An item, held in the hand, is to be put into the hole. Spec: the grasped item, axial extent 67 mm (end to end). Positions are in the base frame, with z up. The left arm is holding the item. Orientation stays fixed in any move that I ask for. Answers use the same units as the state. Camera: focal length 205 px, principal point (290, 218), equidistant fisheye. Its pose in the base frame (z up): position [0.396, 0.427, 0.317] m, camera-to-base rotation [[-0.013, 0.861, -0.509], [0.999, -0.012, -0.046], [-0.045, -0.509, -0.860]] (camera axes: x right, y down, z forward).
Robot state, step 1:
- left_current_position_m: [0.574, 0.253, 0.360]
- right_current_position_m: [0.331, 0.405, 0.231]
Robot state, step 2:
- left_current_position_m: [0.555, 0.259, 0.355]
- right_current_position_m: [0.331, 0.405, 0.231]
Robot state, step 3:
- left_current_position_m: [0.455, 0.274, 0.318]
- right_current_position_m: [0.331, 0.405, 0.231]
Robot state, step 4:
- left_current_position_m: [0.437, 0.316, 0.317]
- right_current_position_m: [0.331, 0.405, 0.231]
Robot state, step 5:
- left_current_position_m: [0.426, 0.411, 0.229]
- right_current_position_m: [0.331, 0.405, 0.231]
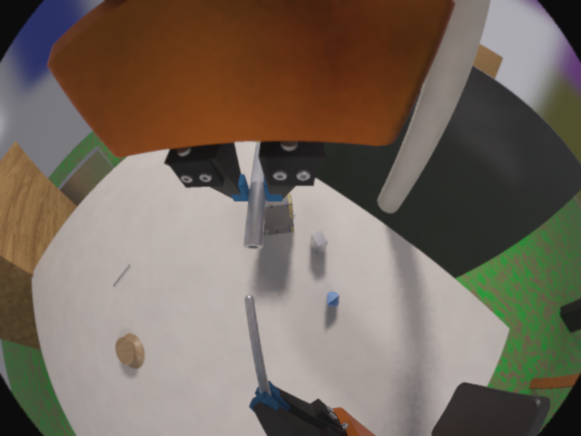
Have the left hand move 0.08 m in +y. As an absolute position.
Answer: [0.426, 0.491, 0.229]
